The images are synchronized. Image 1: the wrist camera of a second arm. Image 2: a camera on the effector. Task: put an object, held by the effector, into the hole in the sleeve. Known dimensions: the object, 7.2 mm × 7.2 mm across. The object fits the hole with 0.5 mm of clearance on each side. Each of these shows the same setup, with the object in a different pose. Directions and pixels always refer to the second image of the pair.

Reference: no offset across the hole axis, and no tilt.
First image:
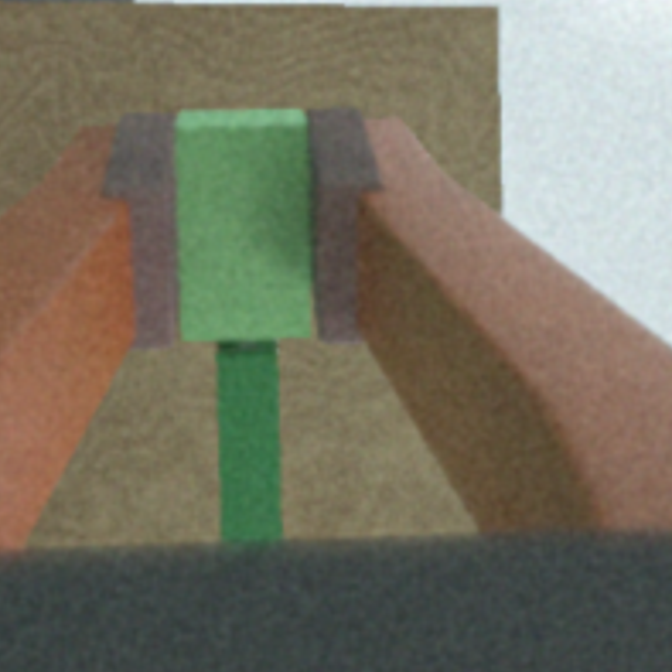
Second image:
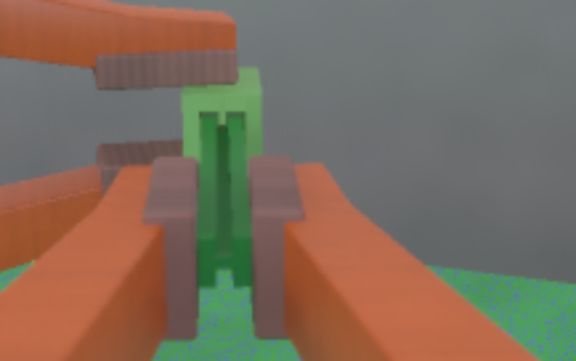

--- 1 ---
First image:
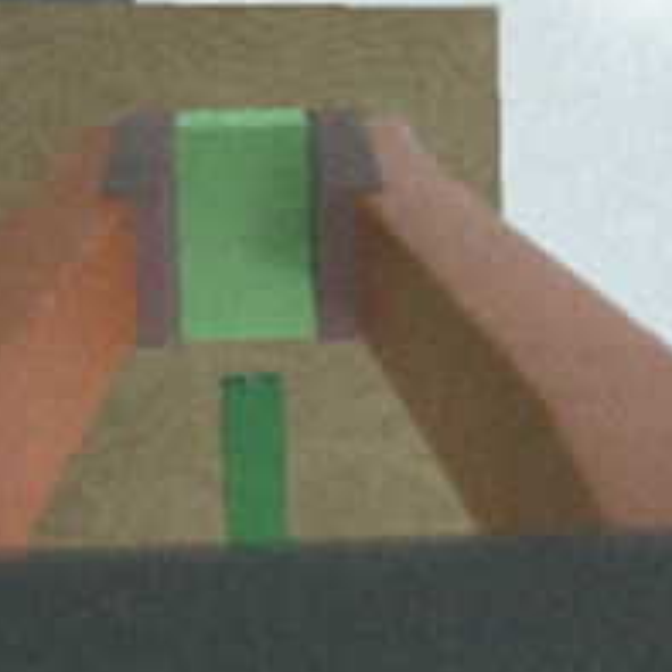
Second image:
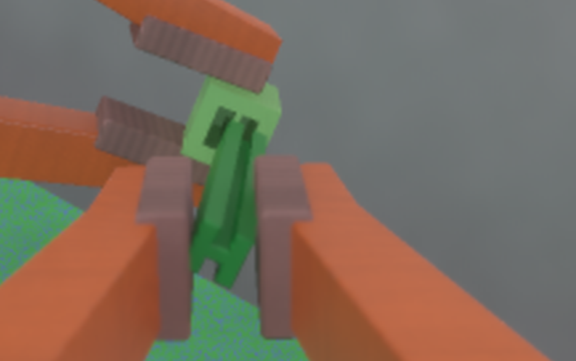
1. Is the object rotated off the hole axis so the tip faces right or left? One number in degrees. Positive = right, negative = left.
2.9
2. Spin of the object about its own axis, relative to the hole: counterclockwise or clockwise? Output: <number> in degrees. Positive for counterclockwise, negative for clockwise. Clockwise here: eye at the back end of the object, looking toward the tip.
-2.7
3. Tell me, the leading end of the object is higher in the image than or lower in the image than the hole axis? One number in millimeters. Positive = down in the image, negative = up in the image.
0
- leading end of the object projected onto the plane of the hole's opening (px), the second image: [240, 134]

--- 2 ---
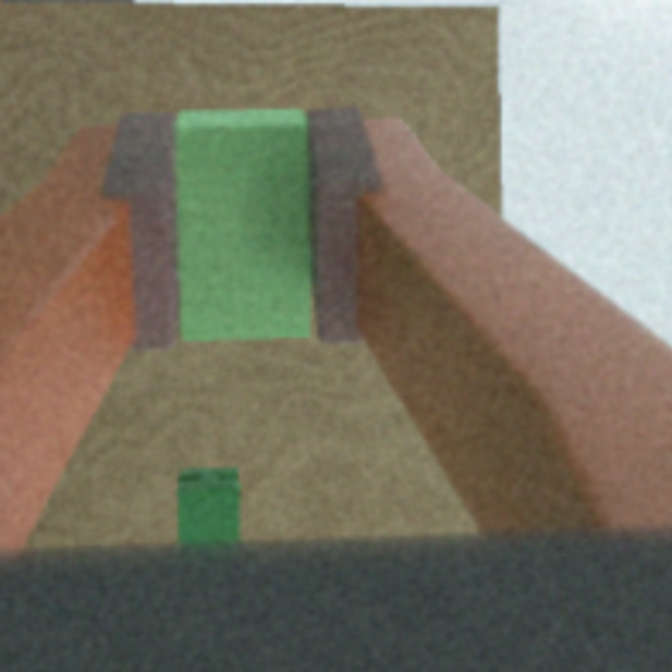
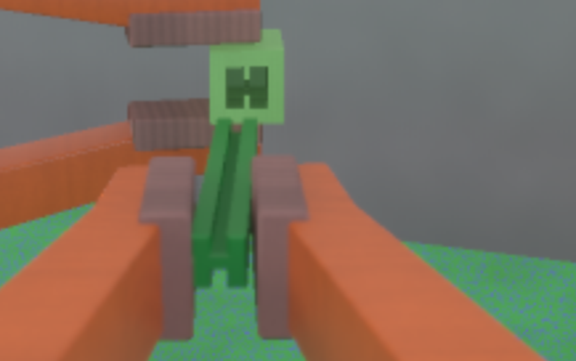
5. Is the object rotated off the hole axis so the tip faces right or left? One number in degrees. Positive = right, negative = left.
2.1
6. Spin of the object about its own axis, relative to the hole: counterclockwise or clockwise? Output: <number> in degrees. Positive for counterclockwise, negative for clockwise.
0.0
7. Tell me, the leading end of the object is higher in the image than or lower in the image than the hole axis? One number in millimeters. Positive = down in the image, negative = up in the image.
5
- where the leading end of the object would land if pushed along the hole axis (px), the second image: [238, 112]

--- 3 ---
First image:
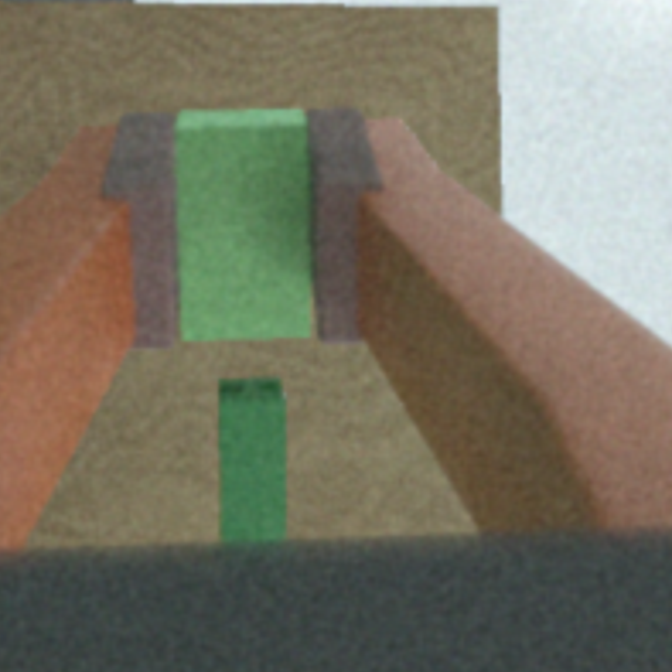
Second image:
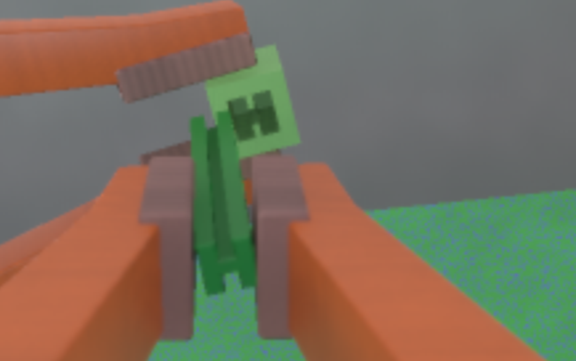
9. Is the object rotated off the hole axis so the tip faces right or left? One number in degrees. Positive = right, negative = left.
-1.3
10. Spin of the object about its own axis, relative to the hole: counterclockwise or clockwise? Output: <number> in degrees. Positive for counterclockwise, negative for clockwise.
-3.0
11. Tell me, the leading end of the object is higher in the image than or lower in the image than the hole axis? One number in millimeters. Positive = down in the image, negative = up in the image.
2
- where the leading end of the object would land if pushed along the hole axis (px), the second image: [213, 124]

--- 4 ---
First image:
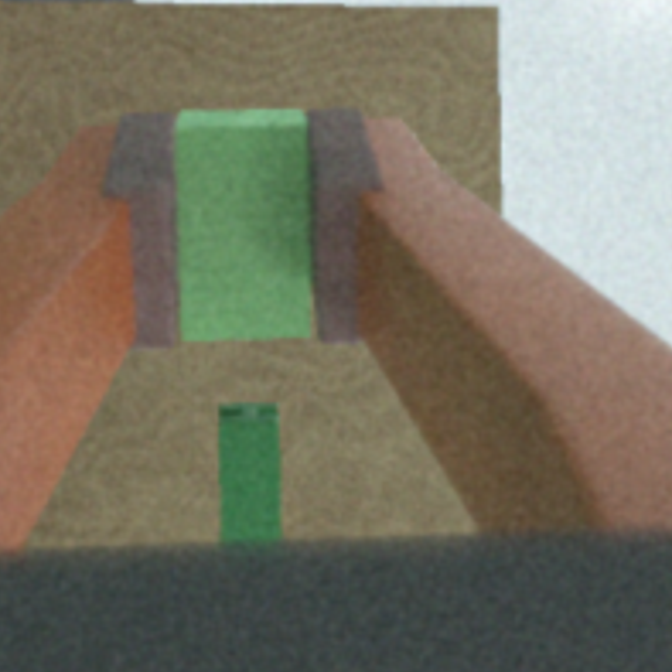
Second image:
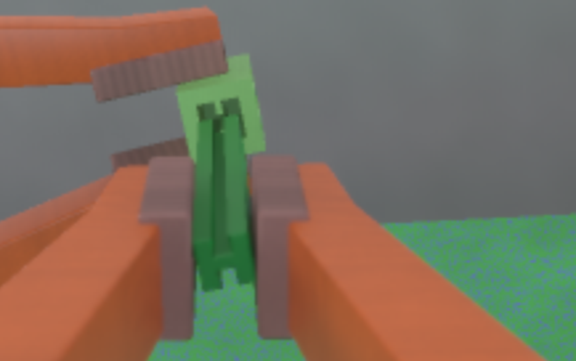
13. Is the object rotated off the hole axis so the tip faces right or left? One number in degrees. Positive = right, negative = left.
-0.2
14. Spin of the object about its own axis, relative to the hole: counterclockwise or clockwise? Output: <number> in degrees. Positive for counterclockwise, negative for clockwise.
0.0
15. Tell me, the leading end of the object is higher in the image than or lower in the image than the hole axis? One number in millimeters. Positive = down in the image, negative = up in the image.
0
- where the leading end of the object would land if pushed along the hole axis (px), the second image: [221, 121]

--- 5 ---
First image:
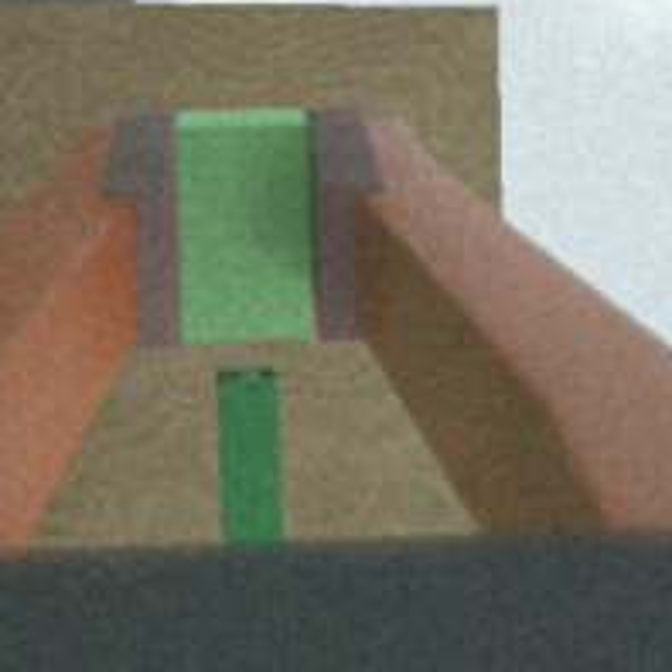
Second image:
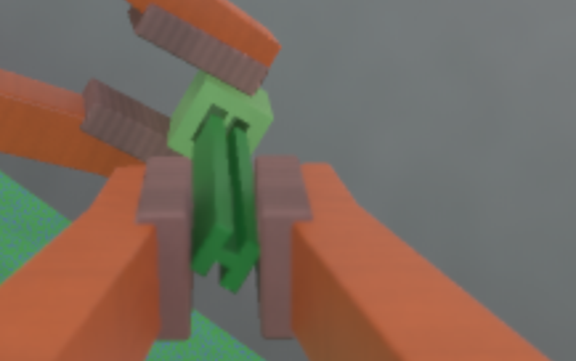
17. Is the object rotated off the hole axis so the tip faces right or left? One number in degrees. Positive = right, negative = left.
-0.2
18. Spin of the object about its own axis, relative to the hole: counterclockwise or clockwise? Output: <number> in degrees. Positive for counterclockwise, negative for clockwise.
0.0
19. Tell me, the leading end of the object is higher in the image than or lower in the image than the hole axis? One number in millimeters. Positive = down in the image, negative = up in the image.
0
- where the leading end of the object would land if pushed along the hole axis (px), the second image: [219, 131]
